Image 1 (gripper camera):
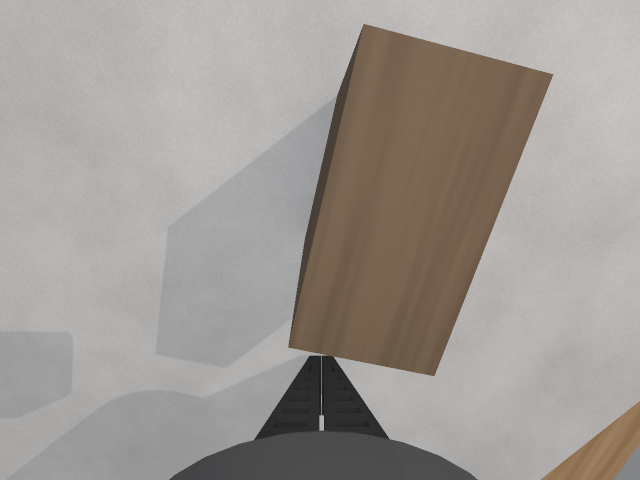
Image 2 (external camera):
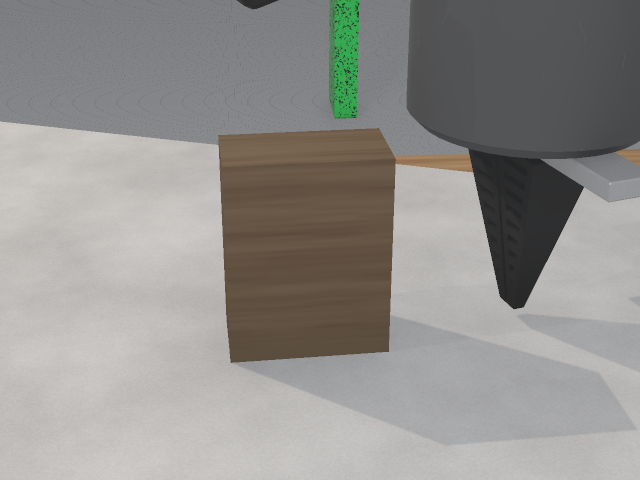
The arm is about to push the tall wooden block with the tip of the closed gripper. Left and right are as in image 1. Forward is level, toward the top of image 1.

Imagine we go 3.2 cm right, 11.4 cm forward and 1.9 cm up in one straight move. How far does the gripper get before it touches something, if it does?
About 3.4 cm
